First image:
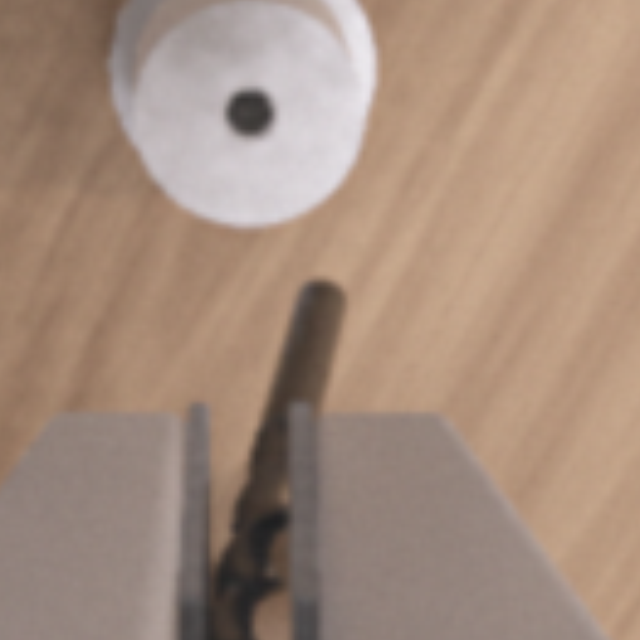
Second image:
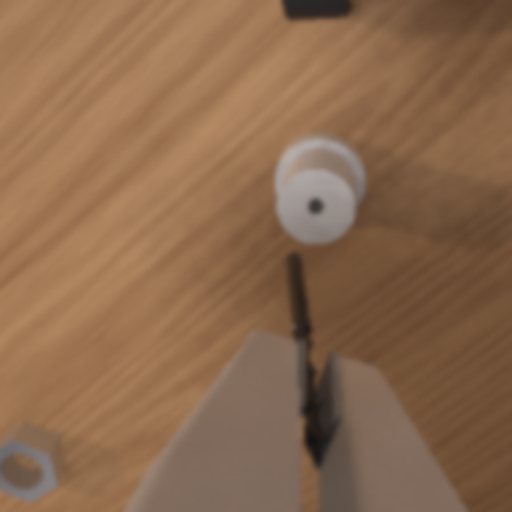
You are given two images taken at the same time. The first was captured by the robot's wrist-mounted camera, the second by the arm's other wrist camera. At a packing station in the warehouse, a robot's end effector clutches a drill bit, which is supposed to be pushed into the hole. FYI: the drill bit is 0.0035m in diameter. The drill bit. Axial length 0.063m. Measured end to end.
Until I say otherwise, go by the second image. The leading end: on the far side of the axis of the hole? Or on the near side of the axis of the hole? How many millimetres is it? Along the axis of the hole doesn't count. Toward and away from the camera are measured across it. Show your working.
The second image: leading end at [293, 259], hole at [316, 207]
The first image: leading end at [321, 301], hole at [249, 114]
Let g be the gap along the axis, d the offset away from the second image's camera, and s the offset to the right in the second image
s ≈ -2.7 mm
In the second image it looks 10.3 mm out along the axis: 0.34 g + 0.94 d + 0.02 s = 10.3
In the first image it looks 12.7 mm out along the axis: 0.22 g - 0.97 d + 0.04 s = 12.7
Solving: g = 41.2 mm, d = -3.9 mm
So: near side, 3.9 mm
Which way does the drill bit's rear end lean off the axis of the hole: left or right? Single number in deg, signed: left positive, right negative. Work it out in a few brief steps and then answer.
Leading end at [293, 259]
50 mm back along its center line: [311, 405]
If it were straight, that would be at [267, 394]
The difference has a component of 44.9 px right
At about 6.9 px/mm, that's 44.9 / 6.9 = 6.5 mm
Its rear end leans asin(6.5 / 50) = 7° that way, so its leading end points left
So: -7
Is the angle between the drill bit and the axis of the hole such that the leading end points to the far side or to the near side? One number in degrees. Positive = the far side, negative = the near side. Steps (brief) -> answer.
If it were straight, the drill bit would be seen about 23° from end-on
It's seen about 25° from end-on
Its rear end leans 25 - 23 = 2° to the far side, so its leading end points to the near side
So: -2
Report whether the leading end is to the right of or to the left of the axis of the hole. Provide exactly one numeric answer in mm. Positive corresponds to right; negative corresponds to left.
-2.7
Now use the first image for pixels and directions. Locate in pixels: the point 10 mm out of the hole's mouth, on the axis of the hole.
[253, 143]
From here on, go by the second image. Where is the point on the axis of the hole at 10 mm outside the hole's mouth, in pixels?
[313, 222]
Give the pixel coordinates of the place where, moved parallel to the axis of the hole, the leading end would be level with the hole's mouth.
[307, 189]
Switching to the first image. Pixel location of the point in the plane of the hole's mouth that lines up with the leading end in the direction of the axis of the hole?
[292, 155]
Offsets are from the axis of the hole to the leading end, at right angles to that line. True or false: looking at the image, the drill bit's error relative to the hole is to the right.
True
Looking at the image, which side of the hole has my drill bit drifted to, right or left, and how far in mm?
Right, 3.4 mm
